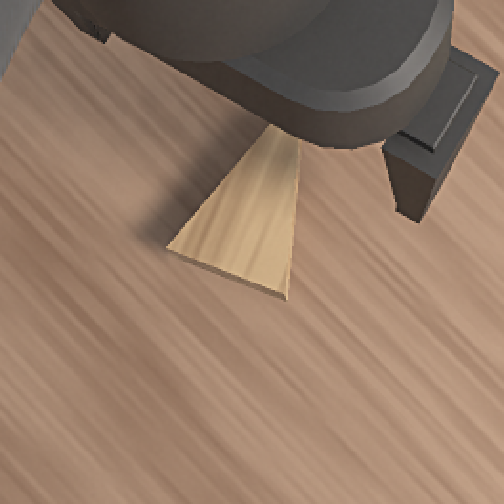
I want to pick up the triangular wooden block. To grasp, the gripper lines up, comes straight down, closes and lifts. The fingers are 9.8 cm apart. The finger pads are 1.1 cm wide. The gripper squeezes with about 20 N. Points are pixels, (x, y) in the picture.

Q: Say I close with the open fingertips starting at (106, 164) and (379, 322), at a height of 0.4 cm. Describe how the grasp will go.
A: It's held firmly, and lifts cleanly.
